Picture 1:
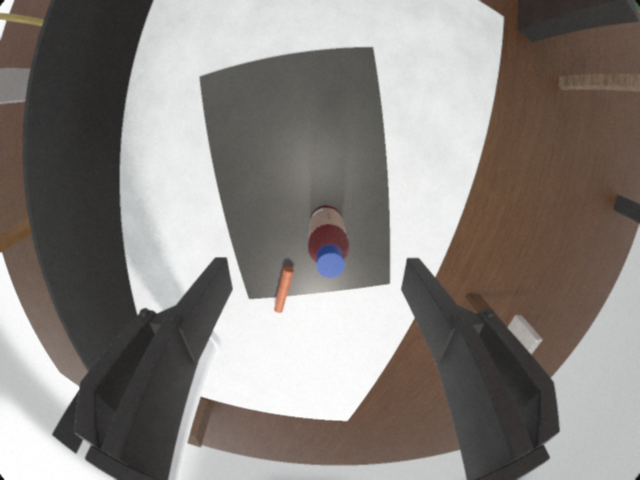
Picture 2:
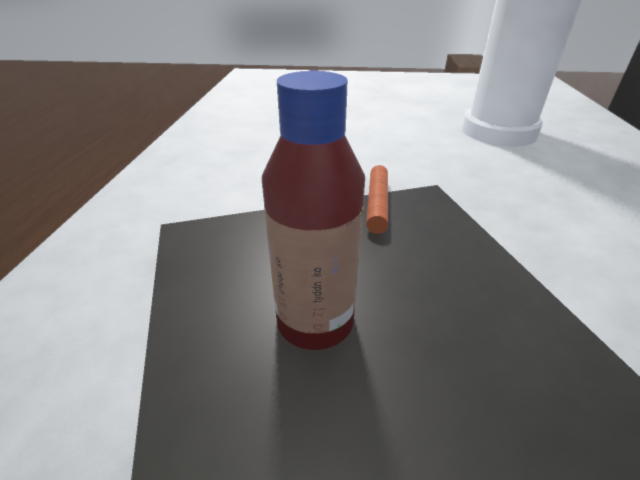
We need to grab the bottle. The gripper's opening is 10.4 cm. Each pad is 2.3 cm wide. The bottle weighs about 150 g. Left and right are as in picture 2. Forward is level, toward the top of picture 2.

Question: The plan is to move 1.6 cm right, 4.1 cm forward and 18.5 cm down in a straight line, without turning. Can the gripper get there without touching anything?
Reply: No.
